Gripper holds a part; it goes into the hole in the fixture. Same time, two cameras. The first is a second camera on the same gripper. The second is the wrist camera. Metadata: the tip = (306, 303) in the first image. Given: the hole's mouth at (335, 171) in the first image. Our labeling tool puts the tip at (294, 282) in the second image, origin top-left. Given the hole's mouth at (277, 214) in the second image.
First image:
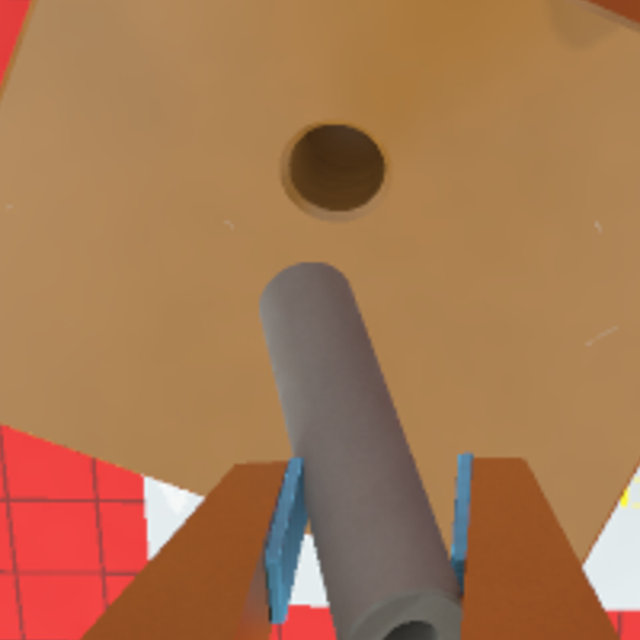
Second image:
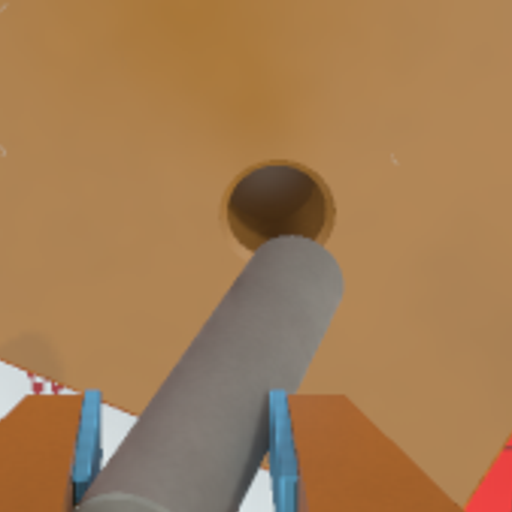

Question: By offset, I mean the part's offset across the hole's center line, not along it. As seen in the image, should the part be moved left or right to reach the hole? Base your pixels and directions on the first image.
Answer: Left
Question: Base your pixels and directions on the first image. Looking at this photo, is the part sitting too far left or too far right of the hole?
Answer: It's sitting too far right.
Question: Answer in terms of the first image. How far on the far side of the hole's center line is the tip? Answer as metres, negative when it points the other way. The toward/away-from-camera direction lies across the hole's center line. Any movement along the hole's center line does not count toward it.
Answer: 0.003
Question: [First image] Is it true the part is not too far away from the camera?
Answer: No
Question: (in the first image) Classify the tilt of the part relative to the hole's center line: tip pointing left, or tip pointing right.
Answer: left
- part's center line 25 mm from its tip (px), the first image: (341, 420)
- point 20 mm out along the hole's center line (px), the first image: (316, 237)
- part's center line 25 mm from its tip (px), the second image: (240, 373)
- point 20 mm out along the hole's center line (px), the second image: (287, 270)
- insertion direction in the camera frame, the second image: [0.00, -0.36, 0.93]
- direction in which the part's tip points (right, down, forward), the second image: [0.29, -0.33, 0.90]
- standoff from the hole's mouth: 0.031 m
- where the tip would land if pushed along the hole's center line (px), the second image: (277, 193)
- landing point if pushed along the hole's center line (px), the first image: (337, 192)
